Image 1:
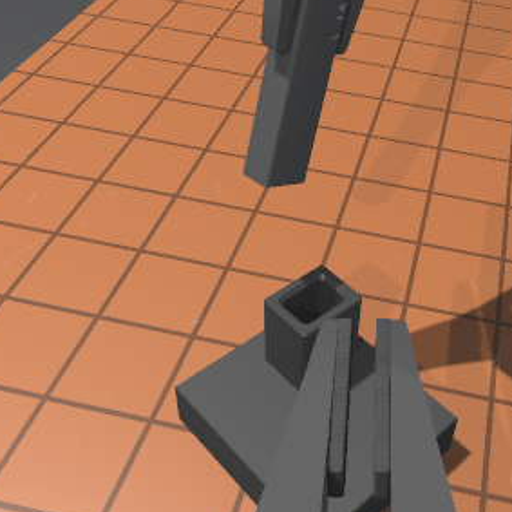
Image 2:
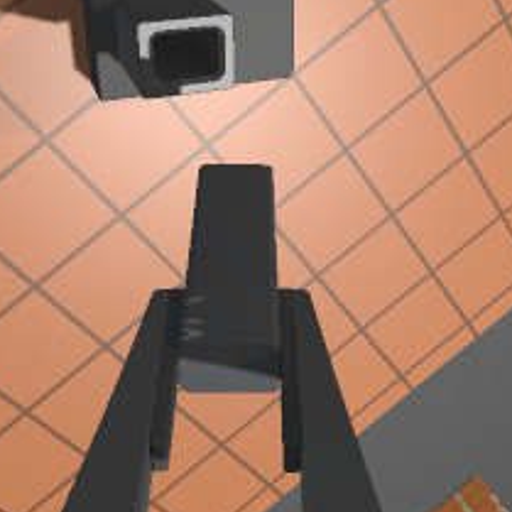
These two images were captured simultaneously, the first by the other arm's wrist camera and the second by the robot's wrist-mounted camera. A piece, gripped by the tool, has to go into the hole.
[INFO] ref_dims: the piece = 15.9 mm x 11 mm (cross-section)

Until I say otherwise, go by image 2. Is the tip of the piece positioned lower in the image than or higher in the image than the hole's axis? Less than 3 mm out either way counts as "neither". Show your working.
Tip at (236, 186), hole at (187, 56)
Gap along the axis ≈ 35.2 mm
Pushed straight in, it lands at (192, 128)
Its miss has a component of 71.8 px toward the bottom of the picture
Scale that way ≈ 3.8 px/mm
Offset = 71.8 / 3.8 = 18.9 mm
Answer: lower
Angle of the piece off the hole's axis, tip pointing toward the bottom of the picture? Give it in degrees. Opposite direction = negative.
-6
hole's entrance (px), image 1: (313, 298)
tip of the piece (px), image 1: (274, 178)
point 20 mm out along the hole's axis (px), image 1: (316, 250)
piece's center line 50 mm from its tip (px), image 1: (312, 5)
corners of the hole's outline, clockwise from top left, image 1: (280, 300), (321, 275), (346, 296), (305, 323)
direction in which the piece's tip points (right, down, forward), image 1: [-0.25, 0.90, 0.35]
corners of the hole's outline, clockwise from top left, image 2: (152, 36), (219, 29), (221, 75), (156, 83)
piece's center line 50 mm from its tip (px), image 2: (229, 353)
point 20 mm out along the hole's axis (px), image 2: (211, 81)
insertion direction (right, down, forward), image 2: [-0.33, -0.40, 0.86]
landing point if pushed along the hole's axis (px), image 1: (273, 265)
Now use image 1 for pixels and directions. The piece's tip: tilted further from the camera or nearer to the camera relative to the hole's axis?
nearer
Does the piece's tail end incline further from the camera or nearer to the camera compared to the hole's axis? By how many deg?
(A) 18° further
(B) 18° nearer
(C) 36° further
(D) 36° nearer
A
